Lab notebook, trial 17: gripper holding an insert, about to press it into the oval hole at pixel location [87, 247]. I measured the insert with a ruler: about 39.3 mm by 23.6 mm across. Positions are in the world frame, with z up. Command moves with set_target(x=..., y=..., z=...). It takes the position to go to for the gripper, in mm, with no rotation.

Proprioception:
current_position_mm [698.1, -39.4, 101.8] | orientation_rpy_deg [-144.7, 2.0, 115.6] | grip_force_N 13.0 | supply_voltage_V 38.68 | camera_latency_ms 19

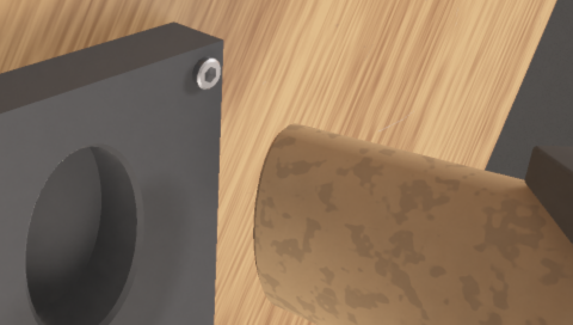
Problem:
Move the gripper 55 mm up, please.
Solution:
set_target(x=698.1, y=-39.4, z=156.8)
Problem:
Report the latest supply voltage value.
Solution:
38.68 V
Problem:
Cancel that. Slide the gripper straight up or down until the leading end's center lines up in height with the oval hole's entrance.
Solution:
set_target(x=698.1, y=-39.4, z=85.0)
